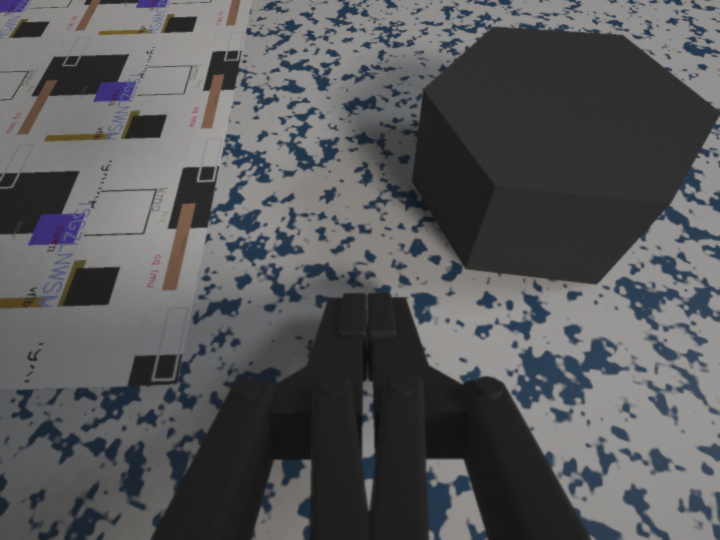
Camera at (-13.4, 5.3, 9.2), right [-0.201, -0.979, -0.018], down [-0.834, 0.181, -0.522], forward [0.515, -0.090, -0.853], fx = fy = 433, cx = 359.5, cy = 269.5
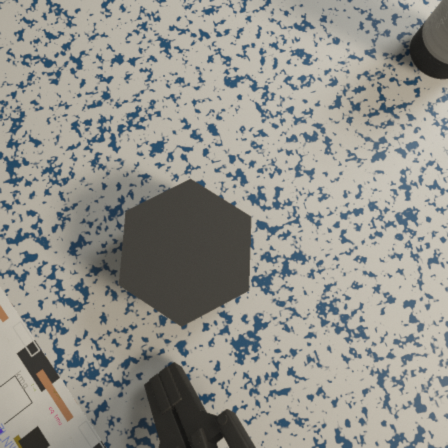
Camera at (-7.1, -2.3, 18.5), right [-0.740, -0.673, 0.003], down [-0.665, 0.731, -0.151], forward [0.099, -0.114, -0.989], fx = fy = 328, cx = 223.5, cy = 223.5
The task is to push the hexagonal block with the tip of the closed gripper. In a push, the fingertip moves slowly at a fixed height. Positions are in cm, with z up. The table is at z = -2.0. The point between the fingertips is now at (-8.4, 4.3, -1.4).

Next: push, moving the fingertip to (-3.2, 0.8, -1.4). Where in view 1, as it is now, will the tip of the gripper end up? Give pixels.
(435, 159)

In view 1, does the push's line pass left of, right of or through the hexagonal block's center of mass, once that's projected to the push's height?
Left of it

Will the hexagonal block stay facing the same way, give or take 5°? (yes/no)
no
